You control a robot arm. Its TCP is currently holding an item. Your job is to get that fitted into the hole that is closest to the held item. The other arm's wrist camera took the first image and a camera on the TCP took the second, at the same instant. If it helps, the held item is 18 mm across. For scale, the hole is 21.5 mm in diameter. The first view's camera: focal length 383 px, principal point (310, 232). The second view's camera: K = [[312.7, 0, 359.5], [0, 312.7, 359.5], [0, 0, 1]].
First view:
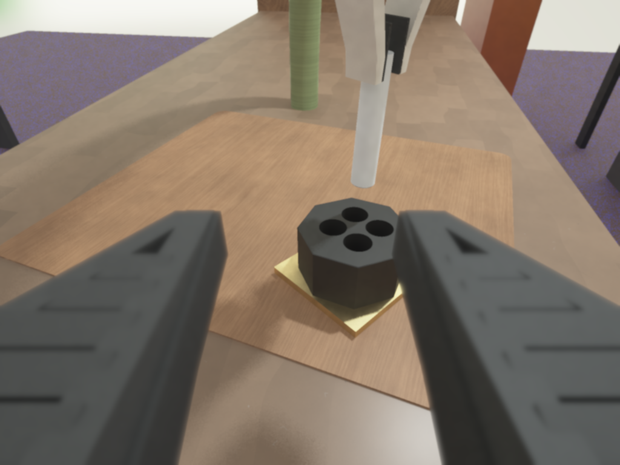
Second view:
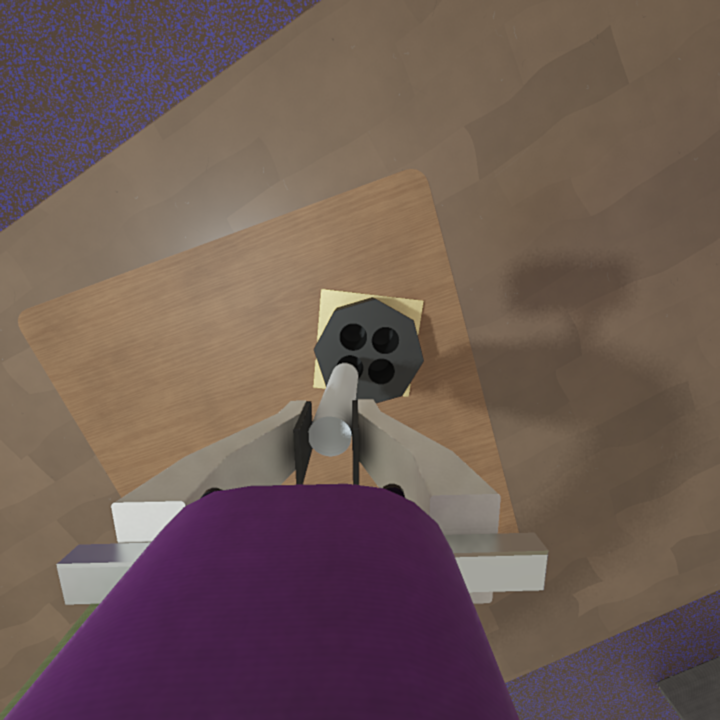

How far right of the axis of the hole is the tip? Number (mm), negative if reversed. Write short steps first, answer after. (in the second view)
Tip at (345, 375), hole at (349, 368)
Gap along the axis ≈ 28.2 mm
Pushed straight in, it lands at (345, 365)
Its miss has a component of 4.0 px left
Scale that way ≈ 1.27 px/mm
Offset = 4.0 / 1.27 = 3.1 mm
Final answer: -3.1
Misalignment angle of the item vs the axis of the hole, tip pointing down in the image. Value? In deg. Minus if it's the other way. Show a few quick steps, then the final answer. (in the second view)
Tip at (345, 375)
50 mm back along its center line: (338, 401)
If it were straight, that would be at (342, 401)
The difference has a component of 0.3 px up in the image
At about 1.74 px/mm, that's 0.3 / 1.74 = 0.2 mm
Its rear end leans asin(0.2 / 50) = 0° that way
Final answer: 0
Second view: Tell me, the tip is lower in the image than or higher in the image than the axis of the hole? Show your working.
Tip at (345, 375), hole at (349, 368)
Gap along the axis ≈ 28.2 mm
Pushed straight in, it lands at (345, 365)
Its miss has a component of 2.9 px up in the image
Scale that way ≈ 1.23 px/mm
Offset = 2.9 / 1.23 = 2.4 mm
Final answer: Higher
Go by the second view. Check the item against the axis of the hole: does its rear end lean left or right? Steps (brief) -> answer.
Tip at (345, 375)
50 mm back along its center line: (338, 401)
If it were straight, that would be at (342, 401)
The difference has a component of 4.1 px left
At about 1.85 px/mm, that's 4.1 / 1.85 = 2.2 mm
Its rear end leans asin(2.2 / 50) = 3° that way, so its tip points right
Final answer: Left
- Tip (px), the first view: (362, 182)
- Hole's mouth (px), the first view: (354, 214)
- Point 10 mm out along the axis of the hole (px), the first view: (355, 203)
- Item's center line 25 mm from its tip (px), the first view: (366, 151)
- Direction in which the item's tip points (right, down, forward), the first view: [-0.03, 0.81, 0.59]
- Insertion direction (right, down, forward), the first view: [0.00, 0.79, 0.61]
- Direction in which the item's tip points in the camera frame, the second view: [0.02, -0.23, 0.97]
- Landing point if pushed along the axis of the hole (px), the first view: (359, 213)
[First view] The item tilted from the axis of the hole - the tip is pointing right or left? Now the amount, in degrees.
2 deg left
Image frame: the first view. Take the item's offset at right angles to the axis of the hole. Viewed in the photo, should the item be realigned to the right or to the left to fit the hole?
Left
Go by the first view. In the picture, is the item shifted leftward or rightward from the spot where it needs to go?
It's shifted rightward.
